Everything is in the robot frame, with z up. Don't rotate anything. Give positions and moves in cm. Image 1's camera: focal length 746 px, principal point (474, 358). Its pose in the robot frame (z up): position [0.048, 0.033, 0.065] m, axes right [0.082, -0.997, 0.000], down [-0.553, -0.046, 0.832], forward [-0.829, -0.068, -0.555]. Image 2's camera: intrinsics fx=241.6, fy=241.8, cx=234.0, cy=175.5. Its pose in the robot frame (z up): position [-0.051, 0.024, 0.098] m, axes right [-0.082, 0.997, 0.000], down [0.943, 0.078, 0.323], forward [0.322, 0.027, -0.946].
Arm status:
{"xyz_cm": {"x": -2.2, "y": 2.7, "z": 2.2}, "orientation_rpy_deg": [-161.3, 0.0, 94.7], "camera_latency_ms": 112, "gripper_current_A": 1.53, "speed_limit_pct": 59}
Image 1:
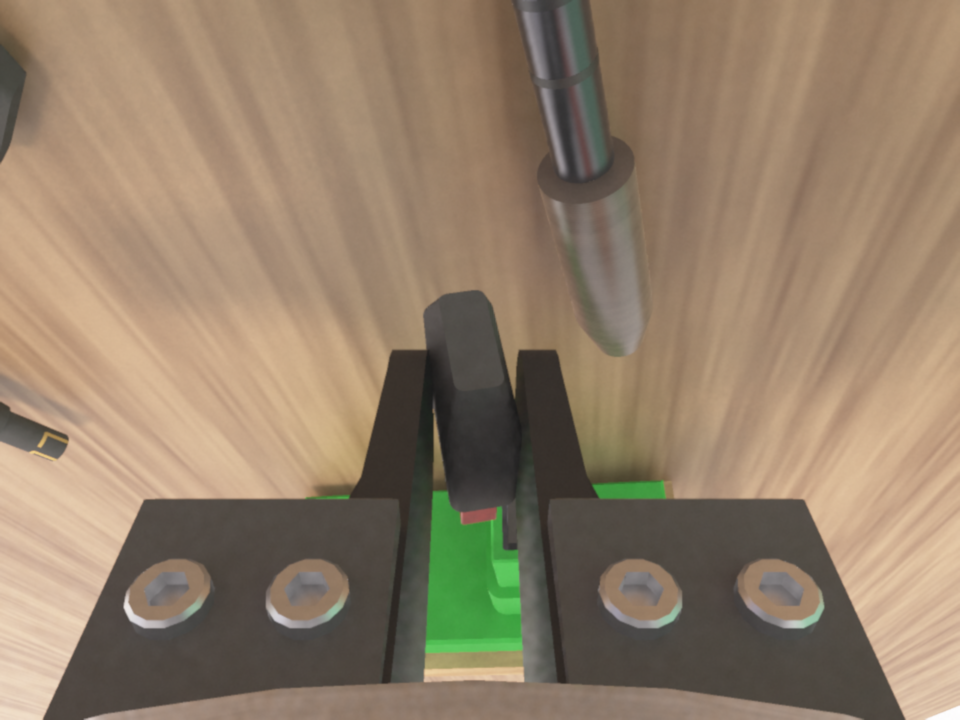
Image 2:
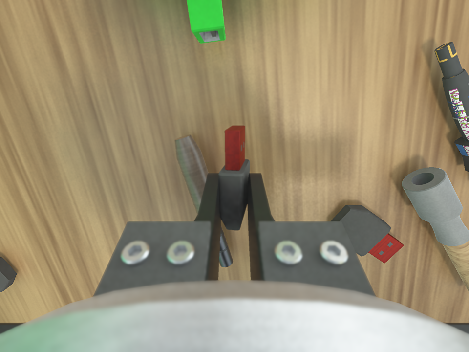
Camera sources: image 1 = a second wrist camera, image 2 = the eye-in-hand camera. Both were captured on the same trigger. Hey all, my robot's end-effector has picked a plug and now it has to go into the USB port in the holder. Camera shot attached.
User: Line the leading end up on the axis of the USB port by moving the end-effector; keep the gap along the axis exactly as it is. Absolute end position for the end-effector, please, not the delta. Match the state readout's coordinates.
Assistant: {"x": -2.1, "y": 2.3, "z": 1.6}
